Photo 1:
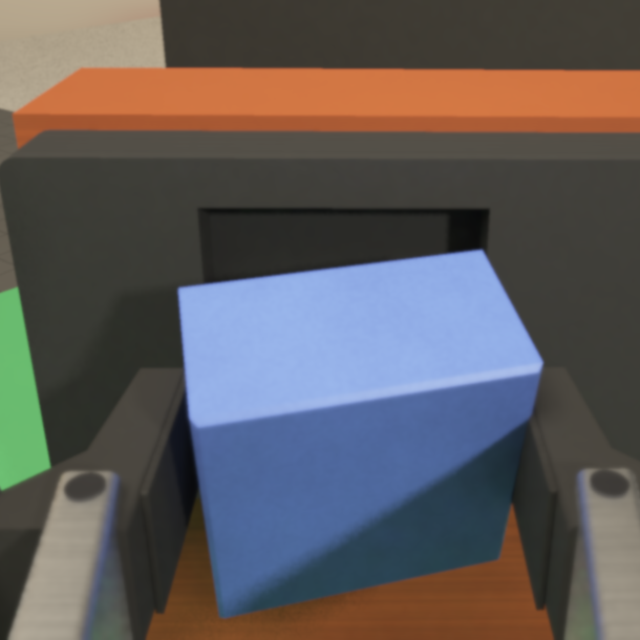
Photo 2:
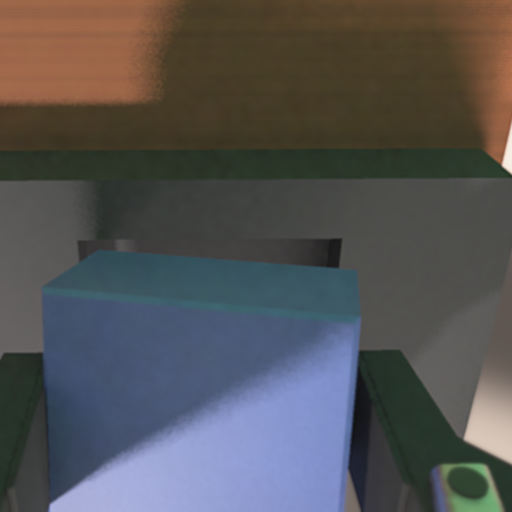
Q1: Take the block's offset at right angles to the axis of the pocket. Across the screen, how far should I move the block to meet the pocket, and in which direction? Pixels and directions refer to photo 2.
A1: 1.6 mm to the left
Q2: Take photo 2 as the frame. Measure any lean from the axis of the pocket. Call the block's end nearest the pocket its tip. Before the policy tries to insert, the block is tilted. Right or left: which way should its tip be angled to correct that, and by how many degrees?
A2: Left, 12 degrees
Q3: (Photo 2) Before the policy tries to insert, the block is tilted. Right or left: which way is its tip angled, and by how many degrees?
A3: Right, 12 degrees
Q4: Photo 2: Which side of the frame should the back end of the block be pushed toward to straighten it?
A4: Right
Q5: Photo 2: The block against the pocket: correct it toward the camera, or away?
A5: away
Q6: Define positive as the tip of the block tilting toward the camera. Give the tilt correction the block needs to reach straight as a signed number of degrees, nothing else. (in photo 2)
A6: 15
